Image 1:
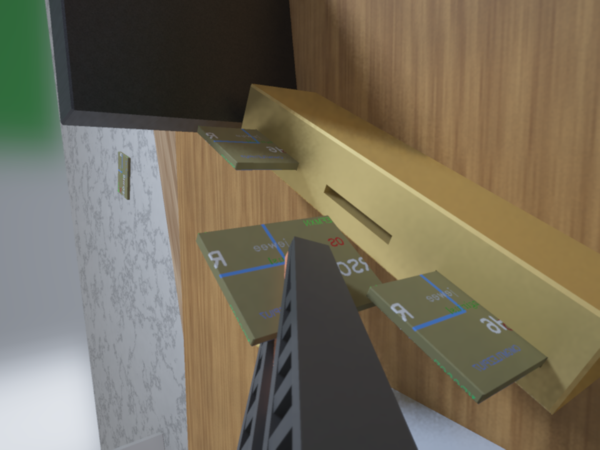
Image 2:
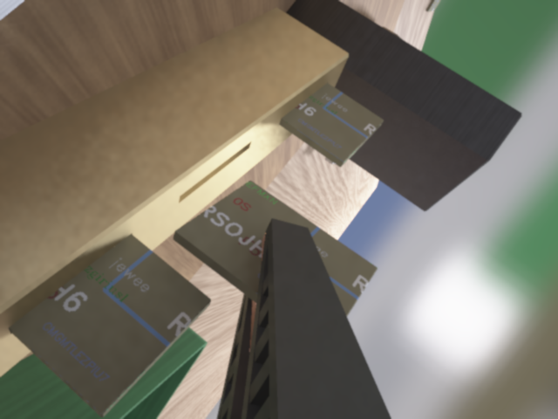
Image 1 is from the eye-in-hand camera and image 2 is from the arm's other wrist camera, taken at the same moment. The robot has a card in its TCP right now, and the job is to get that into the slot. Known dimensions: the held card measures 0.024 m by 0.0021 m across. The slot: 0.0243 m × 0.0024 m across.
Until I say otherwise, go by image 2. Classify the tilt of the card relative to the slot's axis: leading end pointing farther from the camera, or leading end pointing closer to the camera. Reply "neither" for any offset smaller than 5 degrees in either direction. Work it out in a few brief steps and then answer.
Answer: If it were straight, the card would be seen about 73° from end-on
It's seen about 71° from end-on
Its tail end leans 73 - 71 = 2° closer to the camera, so its leading end points farther from the camera
Answer: neither
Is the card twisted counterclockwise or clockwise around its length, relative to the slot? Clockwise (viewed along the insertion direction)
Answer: clockwise
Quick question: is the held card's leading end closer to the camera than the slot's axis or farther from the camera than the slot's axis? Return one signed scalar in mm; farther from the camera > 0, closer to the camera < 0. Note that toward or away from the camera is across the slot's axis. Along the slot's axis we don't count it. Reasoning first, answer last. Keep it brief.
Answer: Image 2: leading end at x=214, y=206, slot at x=217, y=170
Image 1: leading end at x=356, y=255, slot at x=355, y=212
Let g be the gap along the axis, d the offset away from image 2's camera, and s the offset downward in image 2
s ≈ 6.3 mm
In image 2 it looks 3.7 mm out along the axis: 0.94 g + 0.33 d - 0.01 s = 3.7
In image 1 it looks 9.4 mm across the axis (down is positive): -1.0 d - 0.06 s = 9.4
Solving: g = 7.4 mm, d = -9.8 mm
Answer: -9.8
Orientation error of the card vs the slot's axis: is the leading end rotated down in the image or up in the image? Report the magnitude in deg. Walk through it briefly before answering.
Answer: Leading end at x=214, y=206
30 mm back along its center line: x=344, y=299
If it were straight, that would be at x=341, y=303
The difference has a component of 5.0 px up in the image
At about 5.58 px/mm, that's 5.0 / 5.58 = 0.9 mm
Its tail end leans asin(0.9 / 30) = 2° that way, so its leading end points down in the image
Answer: 2 degrees down
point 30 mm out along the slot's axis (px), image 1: x=246, y=221
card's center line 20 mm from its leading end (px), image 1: x=279, y=272
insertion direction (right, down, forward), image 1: [0.79, -0.08, 0.61]
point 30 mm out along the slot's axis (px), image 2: x=328, y=253
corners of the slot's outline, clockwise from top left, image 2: x=179, y=196, x=251, y=141, x=249, y=148, x=178, y=203
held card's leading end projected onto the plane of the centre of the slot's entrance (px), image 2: x=185, y=184
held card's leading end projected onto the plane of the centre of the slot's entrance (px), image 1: x=380, y=251
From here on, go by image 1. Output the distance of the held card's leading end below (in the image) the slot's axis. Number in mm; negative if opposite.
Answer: 9.8
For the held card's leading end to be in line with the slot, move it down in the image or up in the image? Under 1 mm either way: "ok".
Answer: up
